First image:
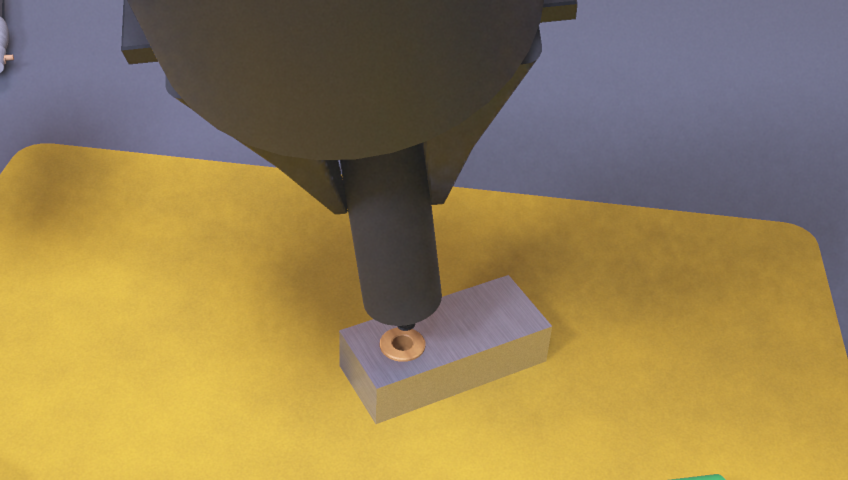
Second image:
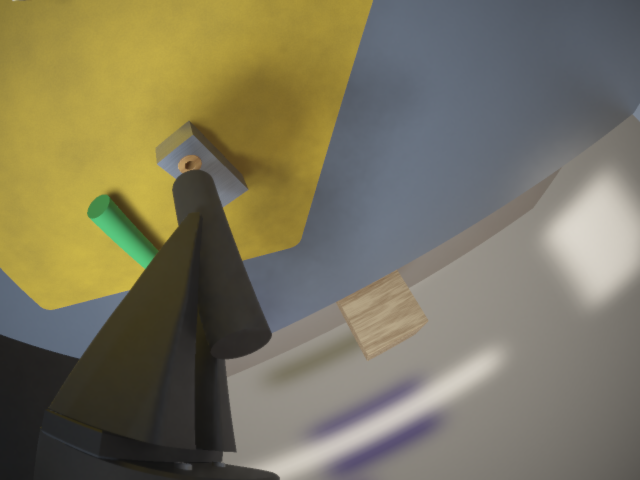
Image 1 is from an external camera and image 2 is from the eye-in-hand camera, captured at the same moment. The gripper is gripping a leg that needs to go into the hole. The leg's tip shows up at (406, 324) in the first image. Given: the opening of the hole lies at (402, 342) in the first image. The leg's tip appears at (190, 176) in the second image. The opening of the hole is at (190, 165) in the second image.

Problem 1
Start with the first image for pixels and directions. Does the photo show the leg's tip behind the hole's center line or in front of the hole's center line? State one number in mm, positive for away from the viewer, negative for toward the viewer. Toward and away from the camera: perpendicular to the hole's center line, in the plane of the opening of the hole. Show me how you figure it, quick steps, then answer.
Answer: The first image: leading end at (406, 324), hole at (402, 342)
The second image: leading end at (190, 176), hole at (190, 165)
Let g be the gap along the axis, d the offset away from the first image's camera, and s the offset to the right in the first image
s ≈ 0.9 mm
In the first image it looks 5.5 mm out along the axis: 0.7 g + 0.71 d = 5.5
In the second image it looks -1.2 mm across the axis (right is positive): 1.0 d - 0.01 s = -1.2
Solving: g = 9.1 mm, d = -1.2 mm
Final answer: -1.2
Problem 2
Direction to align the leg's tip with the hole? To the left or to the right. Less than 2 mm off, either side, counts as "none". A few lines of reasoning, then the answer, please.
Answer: Leading end at (406, 324), hole at (402, 342)
Gap along the axis ≈ 9.0 mm
Pushed straight in, it lands at (405, 345)
Its miss has a component of 2.8 px to the right
Scale that way ≈ 3.15 px/mm
Offset = 2.8 / 3.15 = 0.9 mm
Final answer: none
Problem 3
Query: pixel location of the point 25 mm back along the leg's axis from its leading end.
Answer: (397, 264)
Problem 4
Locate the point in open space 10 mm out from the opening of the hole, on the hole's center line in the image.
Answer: (403, 319)
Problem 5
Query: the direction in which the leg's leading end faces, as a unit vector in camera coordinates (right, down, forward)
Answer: [0.09, 0.76, 0.64]
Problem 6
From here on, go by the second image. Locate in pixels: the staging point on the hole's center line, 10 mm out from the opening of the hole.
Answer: (192, 176)
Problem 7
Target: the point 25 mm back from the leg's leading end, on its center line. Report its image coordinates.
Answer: (197, 203)
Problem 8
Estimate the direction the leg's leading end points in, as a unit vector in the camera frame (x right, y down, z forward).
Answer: [-0.43, -0.69, 0.58]
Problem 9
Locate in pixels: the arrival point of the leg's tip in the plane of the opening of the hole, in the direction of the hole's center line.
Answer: (188, 167)
